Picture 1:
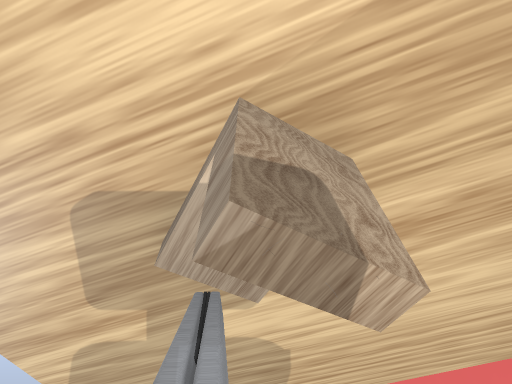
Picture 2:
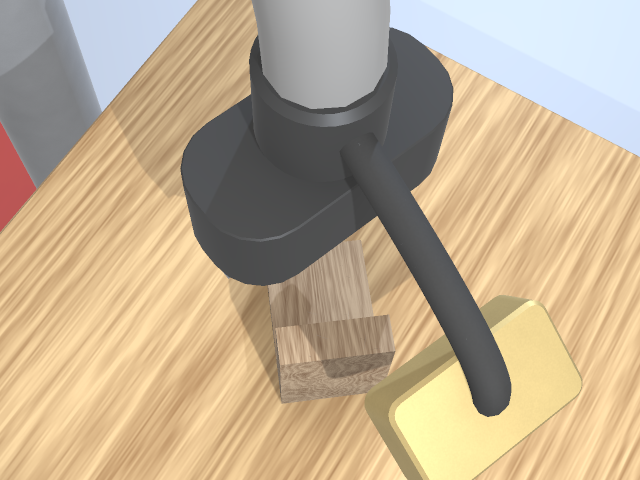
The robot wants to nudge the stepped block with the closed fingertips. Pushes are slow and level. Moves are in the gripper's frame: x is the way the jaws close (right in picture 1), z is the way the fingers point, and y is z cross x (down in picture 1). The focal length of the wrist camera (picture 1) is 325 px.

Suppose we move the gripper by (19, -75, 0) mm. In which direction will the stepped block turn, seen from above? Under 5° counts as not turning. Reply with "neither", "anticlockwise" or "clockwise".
clockwise

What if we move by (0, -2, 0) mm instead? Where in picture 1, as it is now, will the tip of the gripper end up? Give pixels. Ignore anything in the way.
(208, 299)

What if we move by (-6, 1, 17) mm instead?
(201, 273)

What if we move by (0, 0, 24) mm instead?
(215, 260)
